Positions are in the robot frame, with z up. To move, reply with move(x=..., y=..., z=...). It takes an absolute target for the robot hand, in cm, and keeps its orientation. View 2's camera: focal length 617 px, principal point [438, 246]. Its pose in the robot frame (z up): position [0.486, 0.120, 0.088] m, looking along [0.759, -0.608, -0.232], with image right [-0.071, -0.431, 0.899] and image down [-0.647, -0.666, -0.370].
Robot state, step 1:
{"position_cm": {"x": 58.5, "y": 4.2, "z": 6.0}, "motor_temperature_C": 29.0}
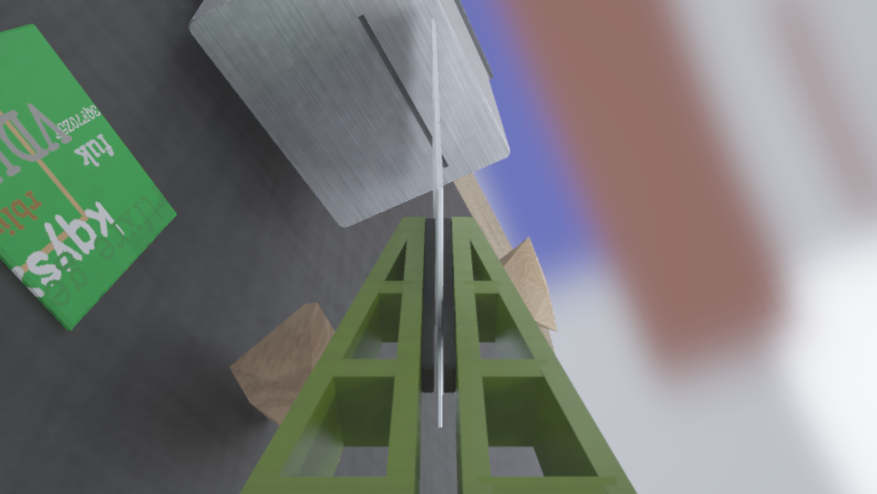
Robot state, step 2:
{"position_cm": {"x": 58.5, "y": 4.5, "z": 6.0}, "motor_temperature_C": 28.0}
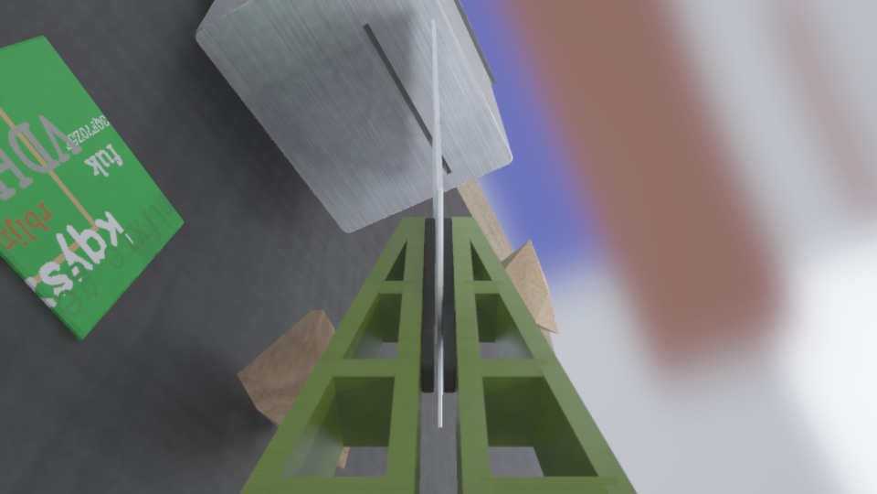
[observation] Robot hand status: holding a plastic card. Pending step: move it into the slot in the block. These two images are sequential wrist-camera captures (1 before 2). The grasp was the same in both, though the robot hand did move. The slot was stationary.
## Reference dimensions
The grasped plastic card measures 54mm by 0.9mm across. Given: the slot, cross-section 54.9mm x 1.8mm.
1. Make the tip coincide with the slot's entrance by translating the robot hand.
move(x=59.7, y=4.5, z=5.3)

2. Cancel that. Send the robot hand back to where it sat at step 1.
move(x=58.5, y=4.2, z=6.0)

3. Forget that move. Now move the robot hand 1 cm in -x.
move(x=57.5, y=4.5, z=6.0)
